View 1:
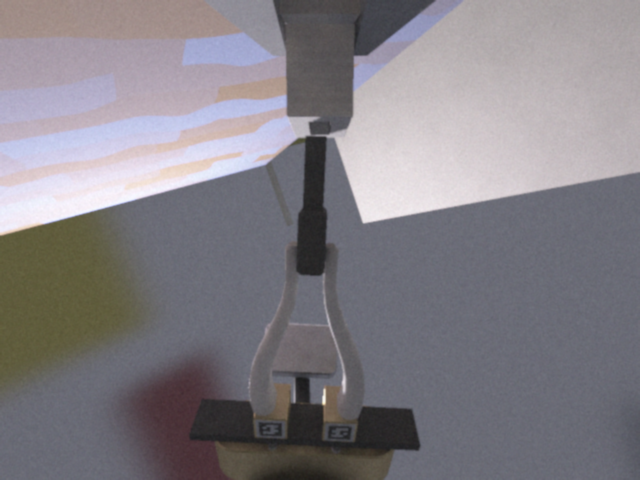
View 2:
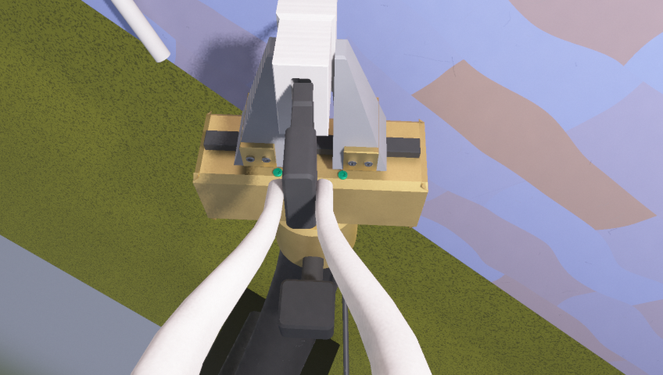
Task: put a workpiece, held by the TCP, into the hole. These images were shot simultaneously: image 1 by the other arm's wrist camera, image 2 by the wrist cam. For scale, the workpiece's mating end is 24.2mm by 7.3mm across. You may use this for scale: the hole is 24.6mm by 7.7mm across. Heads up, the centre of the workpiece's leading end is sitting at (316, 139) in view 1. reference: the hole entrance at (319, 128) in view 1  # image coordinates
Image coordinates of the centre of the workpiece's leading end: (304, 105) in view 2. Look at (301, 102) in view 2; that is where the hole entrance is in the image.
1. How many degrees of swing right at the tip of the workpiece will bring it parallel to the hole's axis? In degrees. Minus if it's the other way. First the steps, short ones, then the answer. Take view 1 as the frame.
Tip at (316, 139)
30 mm back along its center line: (313, 220)
If it were straight, that would be at (316, 221)
The difference has a component of 3.7 px left
At about 2.63 px/mm, that's 3.7 / 2.63 = 1.4 mm
Its rear end leans asin(1.4 / 30) = 3° that way, so its tip points right
Answer: -3
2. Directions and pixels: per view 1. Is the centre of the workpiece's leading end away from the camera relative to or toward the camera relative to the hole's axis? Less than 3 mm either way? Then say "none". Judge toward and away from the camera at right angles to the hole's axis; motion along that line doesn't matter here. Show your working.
View 1: tip at (316, 139), hole at (319, 128)
View 2: tip at (304, 105), hole at (301, 102)
Let g be the gap along the axis, d the offset away from view 1's camera, and s the offset to the right in view 1
s ≈ -1.2 mm
In view 1 it looks 3.7 mm out along the axis: 0.98 g + 0.19 d = 3.7
In view 2 it looks 0.9 mm out along the axis: 0.7 g - 0.71 d + 0.08 s = 0.9
Solving: g = 3.4 mm, d = 1.9 mm
Answer: none
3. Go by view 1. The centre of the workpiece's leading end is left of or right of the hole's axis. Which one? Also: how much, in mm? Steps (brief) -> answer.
Tip at (316, 139), hole at (319, 128)
Gap along the axis ≈ 3.4 mm
Pushed straight in, it lands at (316, 129)
Its miss has a component of 3.3 px left
Scale that way ≈ 2.76 px/mm
Offset = 3.3 / 2.76 = 1.2 mm
Answer: 1.2 mm left
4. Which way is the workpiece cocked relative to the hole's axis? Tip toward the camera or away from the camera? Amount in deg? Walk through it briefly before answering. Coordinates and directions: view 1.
If it were straight, the workpiece would be seen about 81° from end-on
It's seen about 84° from end-on
Its rear end leans 84 - 81 = 3° away from the camera, so its tip points toward the camera
Answer: 3° toward
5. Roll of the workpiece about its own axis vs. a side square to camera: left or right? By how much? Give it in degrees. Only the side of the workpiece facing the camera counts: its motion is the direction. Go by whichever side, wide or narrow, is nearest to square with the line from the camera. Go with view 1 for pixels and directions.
1° left
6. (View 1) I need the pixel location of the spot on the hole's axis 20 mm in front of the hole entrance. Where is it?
(319, 185)
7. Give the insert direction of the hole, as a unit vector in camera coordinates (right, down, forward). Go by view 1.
[0.00, -0.99, -0.13]
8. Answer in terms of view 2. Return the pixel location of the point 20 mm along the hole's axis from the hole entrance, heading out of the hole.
(297, 141)
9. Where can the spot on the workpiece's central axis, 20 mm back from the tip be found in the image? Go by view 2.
(302, 143)
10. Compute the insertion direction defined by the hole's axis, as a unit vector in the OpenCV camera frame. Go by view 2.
[0.05, -0.79, 0.61]
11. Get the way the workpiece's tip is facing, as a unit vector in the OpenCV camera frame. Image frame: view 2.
[0.00, -0.76, 0.65]
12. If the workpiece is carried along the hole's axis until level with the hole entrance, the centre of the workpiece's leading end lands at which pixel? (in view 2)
(304, 99)
